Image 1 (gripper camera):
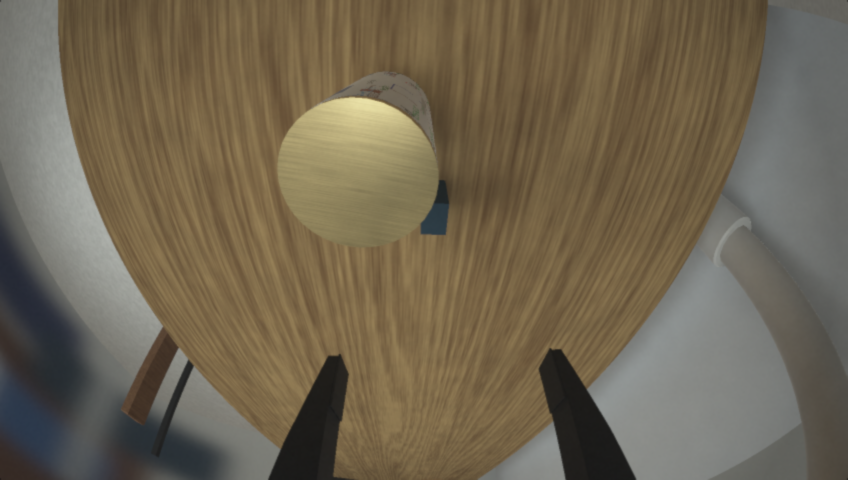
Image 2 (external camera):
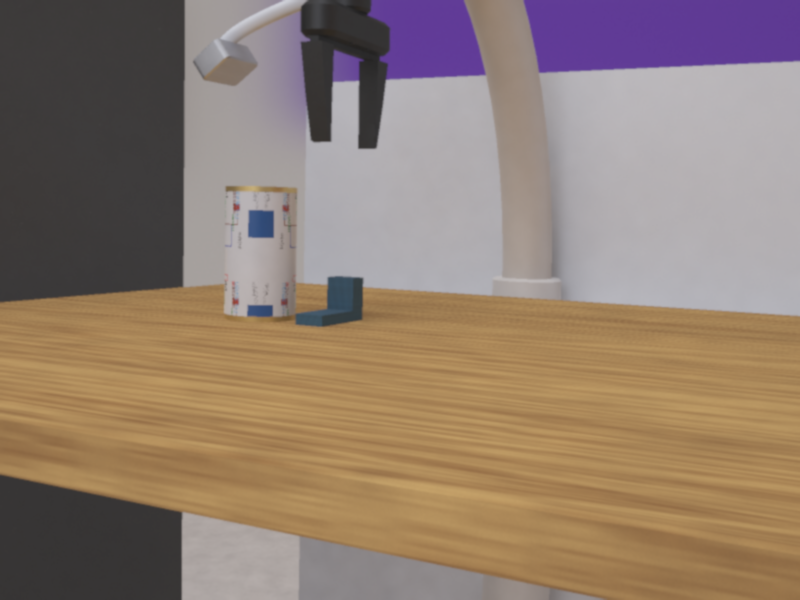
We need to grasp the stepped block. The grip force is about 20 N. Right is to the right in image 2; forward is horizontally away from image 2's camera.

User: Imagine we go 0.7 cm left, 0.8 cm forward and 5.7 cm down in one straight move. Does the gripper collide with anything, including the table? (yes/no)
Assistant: no
